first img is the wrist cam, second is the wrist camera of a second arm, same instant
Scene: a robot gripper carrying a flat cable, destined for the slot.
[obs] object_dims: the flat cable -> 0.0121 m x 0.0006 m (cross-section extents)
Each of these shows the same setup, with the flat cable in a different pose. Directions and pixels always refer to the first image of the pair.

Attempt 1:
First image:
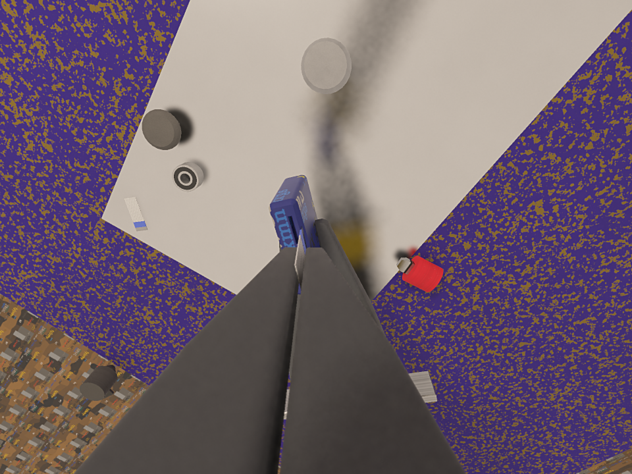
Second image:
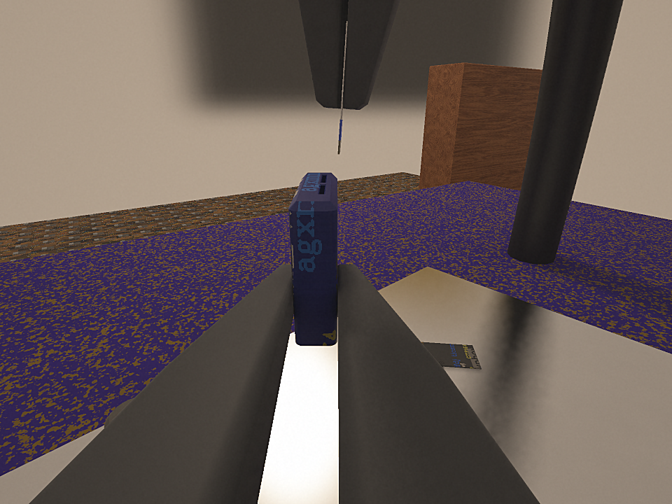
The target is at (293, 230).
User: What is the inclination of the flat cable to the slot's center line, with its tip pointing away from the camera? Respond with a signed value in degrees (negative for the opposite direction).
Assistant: 4
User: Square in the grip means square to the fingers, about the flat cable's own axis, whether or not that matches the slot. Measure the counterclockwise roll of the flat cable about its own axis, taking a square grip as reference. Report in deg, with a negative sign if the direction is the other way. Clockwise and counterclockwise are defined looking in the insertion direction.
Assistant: 12
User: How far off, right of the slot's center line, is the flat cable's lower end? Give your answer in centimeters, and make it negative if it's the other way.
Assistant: 0.52
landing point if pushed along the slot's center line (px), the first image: (306, 231)

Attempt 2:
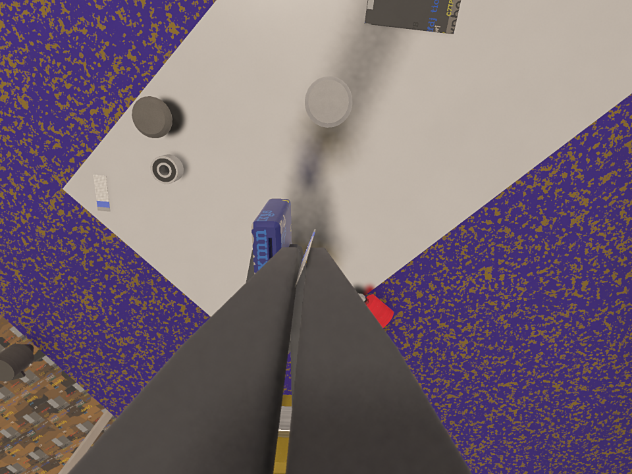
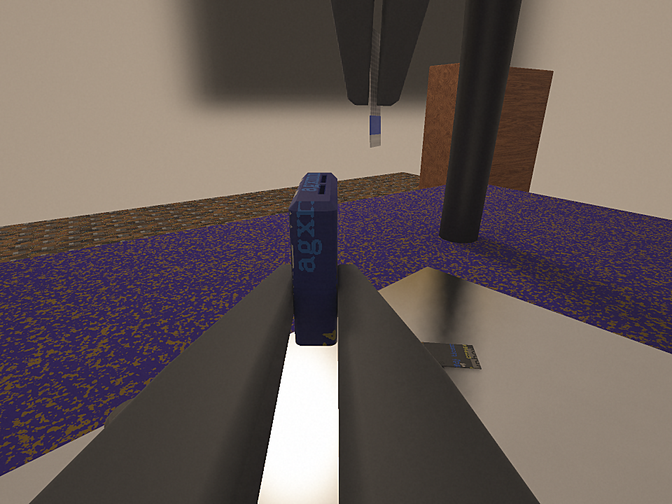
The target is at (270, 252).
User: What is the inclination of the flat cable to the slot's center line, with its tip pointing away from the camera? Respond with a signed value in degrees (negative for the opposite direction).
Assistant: 3
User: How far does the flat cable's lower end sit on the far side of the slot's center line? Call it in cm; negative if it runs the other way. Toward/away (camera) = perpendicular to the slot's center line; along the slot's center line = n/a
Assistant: -1.30
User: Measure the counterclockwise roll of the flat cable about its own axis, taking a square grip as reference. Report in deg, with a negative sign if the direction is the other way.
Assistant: -21
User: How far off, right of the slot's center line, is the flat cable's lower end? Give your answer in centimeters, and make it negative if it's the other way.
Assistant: 1.45
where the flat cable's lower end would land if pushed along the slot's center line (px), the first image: (311, 234)

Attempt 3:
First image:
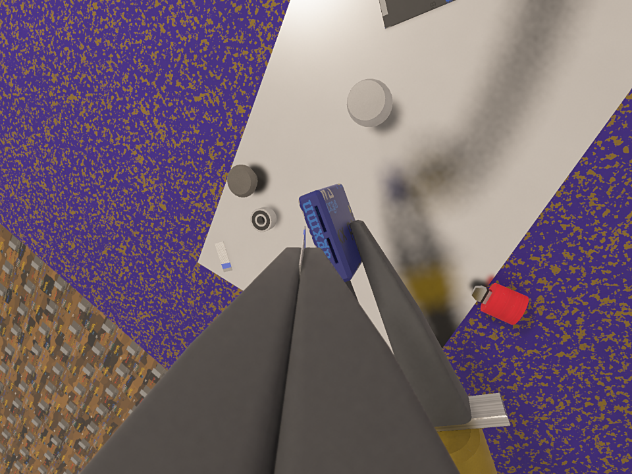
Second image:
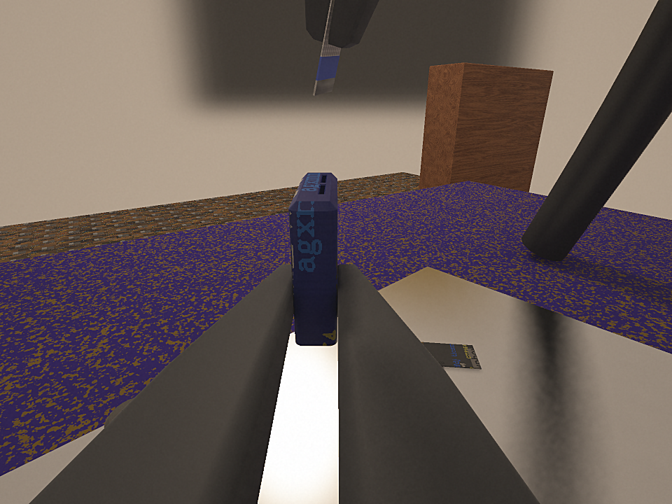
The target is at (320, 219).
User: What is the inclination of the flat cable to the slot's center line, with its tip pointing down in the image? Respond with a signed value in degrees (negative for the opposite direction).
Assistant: -7
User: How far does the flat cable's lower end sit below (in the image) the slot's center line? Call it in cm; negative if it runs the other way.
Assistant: 0.37
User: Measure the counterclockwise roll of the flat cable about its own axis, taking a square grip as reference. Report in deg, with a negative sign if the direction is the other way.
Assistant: 0
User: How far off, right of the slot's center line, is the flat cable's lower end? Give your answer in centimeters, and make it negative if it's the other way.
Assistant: 0.17
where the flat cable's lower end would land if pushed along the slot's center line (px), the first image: (323, 227)

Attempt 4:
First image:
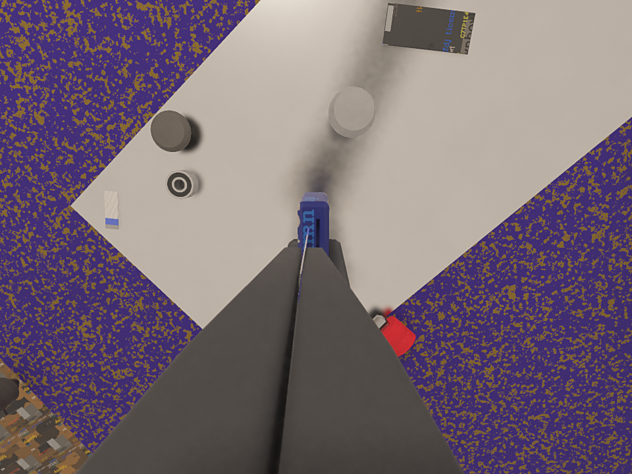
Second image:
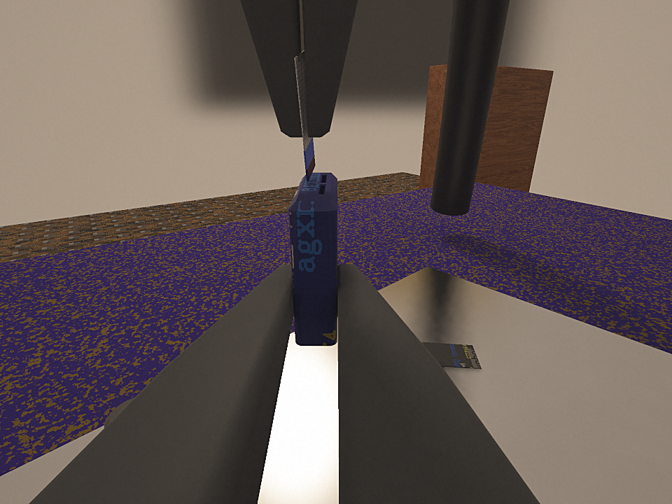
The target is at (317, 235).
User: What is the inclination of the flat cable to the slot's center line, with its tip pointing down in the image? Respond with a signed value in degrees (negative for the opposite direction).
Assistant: -15
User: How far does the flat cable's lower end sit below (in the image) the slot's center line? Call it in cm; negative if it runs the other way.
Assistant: 0.02
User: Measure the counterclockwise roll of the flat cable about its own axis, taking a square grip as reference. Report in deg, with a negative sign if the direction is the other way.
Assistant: -8
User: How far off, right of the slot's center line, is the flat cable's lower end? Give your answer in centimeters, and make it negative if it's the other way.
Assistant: -0.41
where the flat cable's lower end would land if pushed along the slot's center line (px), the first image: (307, 235)
